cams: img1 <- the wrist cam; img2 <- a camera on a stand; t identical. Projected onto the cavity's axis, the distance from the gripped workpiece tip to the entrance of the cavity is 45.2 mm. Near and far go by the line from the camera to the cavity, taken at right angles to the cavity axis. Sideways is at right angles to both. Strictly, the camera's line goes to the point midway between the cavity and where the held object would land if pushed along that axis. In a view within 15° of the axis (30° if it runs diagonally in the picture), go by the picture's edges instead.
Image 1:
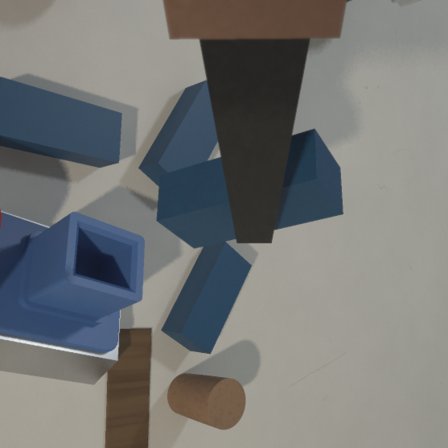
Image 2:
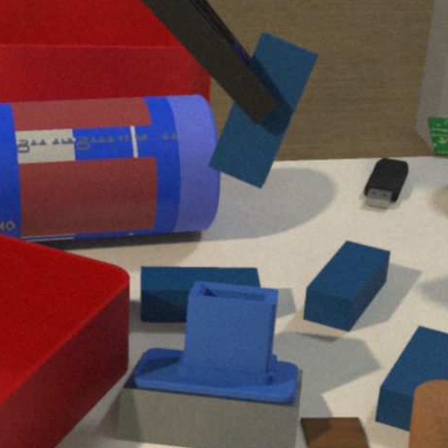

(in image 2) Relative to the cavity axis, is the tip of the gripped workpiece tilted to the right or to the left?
left

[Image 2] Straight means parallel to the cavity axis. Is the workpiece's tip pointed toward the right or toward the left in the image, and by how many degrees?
Toward the left, 17°

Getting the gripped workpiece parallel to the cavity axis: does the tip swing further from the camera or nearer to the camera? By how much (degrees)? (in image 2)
nearer, 2 degrees

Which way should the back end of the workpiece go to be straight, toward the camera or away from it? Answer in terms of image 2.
Away from the camera, by 2°.

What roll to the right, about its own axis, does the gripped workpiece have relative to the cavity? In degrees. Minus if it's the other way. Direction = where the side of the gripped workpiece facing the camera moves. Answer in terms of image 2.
-2

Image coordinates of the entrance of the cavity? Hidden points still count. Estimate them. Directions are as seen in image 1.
(107, 257)

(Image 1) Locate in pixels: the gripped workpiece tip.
(177, 213)

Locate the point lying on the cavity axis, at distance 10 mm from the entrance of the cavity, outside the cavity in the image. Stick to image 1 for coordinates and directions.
(122, 249)

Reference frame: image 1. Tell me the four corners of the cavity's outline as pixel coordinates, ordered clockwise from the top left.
(81, 225), (134, 244), (132, 288), (77, 272)

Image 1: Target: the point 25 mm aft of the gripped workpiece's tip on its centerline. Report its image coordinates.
(246, 194)

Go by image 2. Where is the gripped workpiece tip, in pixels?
(236, 174)

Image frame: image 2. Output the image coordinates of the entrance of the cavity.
(234, 292)

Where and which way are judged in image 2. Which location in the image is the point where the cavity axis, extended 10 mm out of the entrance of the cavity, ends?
(236, 267)

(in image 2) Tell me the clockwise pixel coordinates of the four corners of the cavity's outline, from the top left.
(206, 284), (266, 290), (263, 300), (201, 294)

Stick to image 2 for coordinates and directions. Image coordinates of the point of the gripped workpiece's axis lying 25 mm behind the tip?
(262, 112)

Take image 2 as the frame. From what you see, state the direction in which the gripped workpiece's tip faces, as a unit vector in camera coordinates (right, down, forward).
[-0.37, 0.88, 0.30]

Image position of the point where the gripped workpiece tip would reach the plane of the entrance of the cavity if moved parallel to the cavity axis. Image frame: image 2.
(226, 291)

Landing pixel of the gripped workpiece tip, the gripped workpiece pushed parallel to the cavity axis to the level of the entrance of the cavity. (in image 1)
(99, 255)

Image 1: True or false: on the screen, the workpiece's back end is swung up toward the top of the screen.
False

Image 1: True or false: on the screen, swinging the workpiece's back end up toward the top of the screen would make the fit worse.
False
